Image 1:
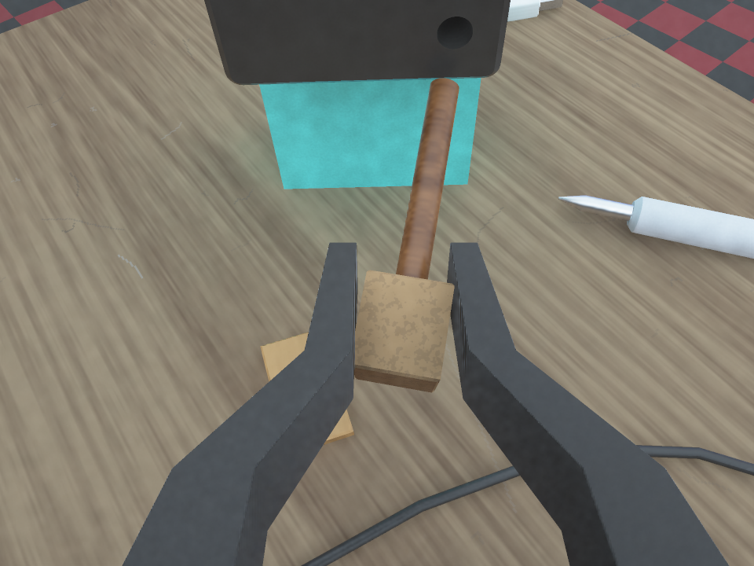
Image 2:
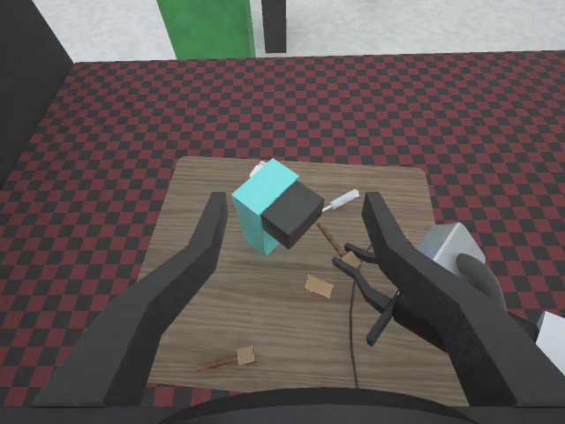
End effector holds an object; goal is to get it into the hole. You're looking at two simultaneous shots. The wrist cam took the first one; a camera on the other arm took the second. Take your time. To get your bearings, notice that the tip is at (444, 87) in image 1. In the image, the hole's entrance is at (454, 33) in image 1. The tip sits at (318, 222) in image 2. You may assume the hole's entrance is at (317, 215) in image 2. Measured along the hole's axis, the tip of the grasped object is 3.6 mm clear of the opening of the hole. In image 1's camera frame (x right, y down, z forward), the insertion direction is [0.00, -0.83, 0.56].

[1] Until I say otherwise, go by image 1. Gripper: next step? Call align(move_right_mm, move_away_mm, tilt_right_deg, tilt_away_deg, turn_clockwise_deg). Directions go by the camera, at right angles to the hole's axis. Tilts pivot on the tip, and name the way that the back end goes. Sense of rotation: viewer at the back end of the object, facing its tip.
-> align(3.4, -10.3, 13, -15, 0)
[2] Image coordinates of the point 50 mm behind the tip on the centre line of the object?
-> (407, 304)
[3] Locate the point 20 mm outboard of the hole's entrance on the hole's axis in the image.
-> (462, 95)
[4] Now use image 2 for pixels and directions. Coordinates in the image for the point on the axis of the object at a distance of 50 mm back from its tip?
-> (345, 258)
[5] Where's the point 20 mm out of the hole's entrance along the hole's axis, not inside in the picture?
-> (331, 225)
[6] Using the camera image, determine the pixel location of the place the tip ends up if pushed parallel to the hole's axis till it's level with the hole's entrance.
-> (316, 221)
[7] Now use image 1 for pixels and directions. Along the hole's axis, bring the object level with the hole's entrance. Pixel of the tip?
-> (443, 77)
